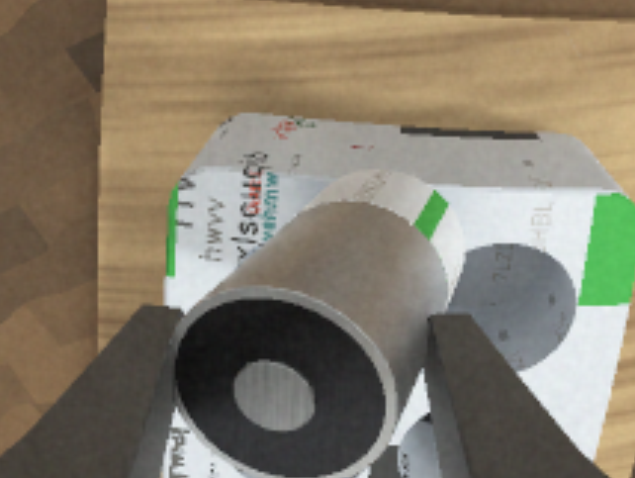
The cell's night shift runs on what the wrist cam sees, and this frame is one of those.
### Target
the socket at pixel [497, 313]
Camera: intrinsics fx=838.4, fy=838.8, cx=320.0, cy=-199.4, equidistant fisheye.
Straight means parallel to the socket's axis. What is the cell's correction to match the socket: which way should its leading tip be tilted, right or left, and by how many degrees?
Left, 13 degrees

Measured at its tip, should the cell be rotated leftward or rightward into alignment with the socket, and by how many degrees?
Leftward, 13°

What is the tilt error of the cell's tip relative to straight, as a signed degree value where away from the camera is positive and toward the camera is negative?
+5°

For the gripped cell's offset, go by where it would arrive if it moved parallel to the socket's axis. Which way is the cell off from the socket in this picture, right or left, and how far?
Left, 21.1 mm

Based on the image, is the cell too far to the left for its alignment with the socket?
Yes

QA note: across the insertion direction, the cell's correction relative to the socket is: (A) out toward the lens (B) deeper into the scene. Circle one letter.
B

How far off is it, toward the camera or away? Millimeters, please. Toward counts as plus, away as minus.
+22.7 mm
